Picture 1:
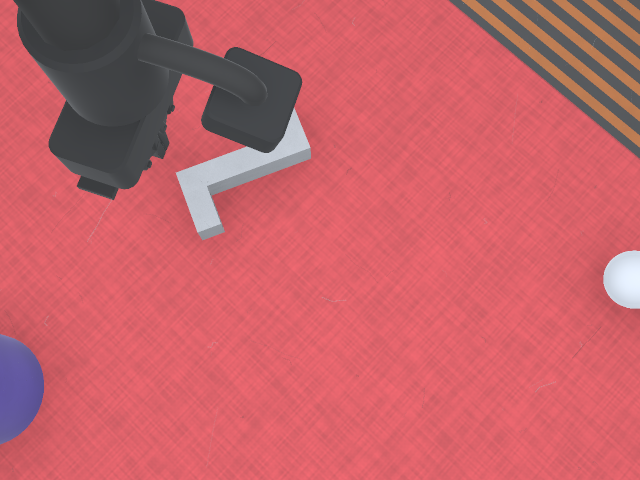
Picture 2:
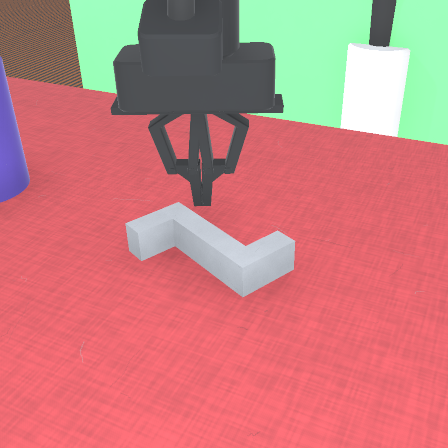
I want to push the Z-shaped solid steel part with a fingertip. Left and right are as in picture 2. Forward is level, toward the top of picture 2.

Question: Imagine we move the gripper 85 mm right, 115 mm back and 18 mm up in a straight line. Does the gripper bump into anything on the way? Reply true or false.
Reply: true
